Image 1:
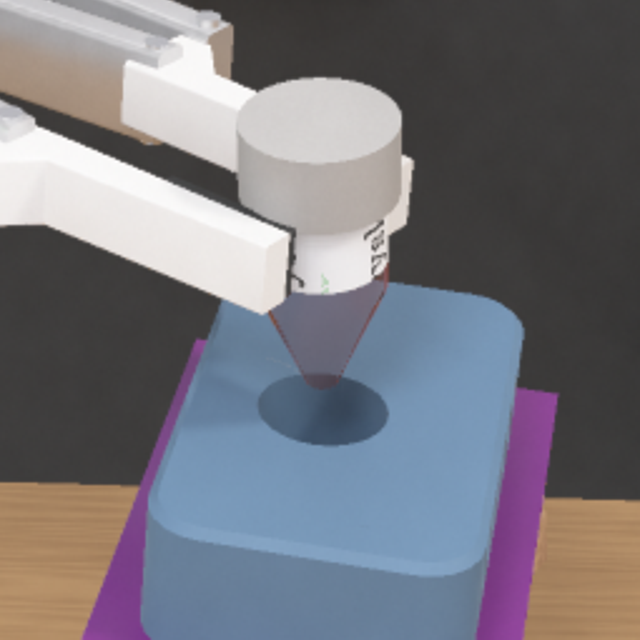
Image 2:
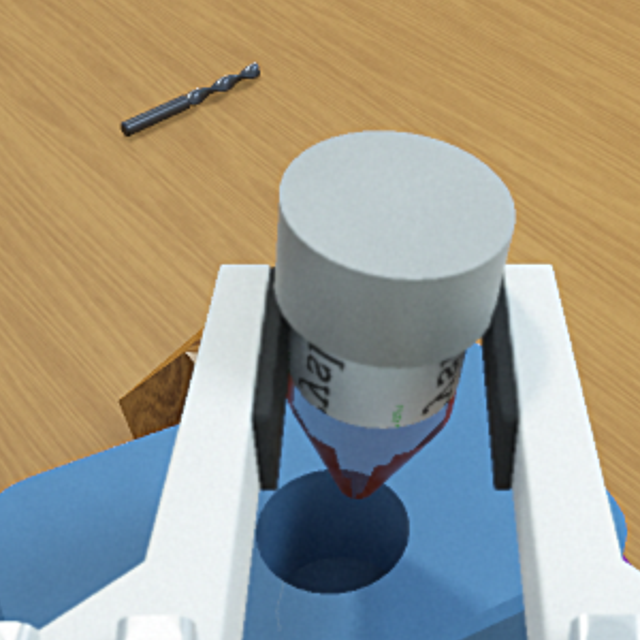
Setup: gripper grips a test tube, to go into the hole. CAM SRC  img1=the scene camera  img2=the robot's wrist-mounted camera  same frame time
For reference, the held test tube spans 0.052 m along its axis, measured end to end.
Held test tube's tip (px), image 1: (322, 379)
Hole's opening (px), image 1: (323, 408)
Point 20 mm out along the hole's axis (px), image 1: (332, 309)
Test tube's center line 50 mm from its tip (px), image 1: (319, 129)
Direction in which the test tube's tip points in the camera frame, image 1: [0.01, 0.87, 0.49]
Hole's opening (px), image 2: (333, 528)
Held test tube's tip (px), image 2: (357, 483)
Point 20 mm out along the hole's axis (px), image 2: (327, 438)
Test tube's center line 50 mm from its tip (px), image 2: (396, 213)
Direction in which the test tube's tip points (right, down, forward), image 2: [-0.12, 0.72, 0.68]
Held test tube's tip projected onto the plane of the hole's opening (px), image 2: (358, 519)
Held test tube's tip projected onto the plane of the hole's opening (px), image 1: (318, 421)

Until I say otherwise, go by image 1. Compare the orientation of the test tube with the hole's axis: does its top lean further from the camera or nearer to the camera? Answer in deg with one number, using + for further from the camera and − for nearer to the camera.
-5

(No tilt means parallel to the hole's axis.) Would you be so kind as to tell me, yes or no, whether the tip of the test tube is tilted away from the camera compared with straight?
Yes

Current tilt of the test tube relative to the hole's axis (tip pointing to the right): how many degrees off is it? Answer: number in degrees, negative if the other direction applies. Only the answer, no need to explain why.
5

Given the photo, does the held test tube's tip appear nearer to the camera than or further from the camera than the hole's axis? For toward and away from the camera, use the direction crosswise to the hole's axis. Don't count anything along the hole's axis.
Nearer

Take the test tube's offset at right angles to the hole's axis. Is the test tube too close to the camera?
Yes.
